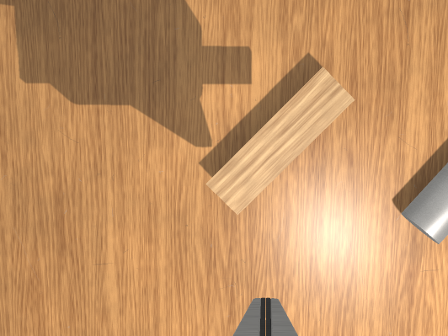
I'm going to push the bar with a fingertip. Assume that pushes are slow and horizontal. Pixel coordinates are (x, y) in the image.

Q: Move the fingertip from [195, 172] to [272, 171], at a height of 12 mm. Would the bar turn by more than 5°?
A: Yes.
